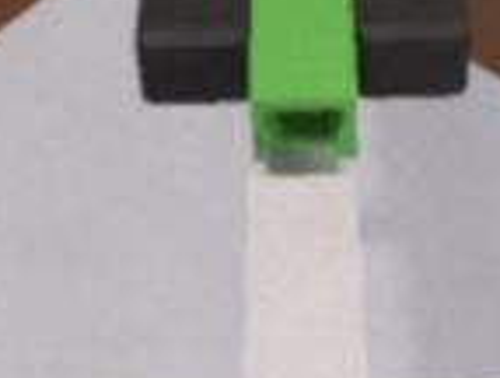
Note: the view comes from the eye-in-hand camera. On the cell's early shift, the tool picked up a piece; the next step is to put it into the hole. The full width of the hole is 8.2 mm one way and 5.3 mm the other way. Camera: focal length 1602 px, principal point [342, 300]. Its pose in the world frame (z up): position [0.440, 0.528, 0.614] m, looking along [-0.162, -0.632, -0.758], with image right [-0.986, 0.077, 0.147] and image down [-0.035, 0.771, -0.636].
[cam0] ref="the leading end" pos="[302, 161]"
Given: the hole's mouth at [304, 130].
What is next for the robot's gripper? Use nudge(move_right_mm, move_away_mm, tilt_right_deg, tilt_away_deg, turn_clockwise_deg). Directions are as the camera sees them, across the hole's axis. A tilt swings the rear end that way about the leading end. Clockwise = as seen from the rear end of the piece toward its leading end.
nudge(0.3, -0.1, 0, 0, 0)
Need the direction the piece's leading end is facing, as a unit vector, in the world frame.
[-0.06, -0.99, -0.08]
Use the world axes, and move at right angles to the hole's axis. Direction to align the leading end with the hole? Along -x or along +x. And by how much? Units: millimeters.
0 mm
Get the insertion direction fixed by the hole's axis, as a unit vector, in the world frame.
[-0.06, -0.99, -0.08]
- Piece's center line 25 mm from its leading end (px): [305, 347]
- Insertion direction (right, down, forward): [-0.03, -0.71, 0.70]
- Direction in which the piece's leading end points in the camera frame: [-0.03, -0.71, 0.70]
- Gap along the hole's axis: 5 mm
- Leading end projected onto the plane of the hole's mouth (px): [302, 131]
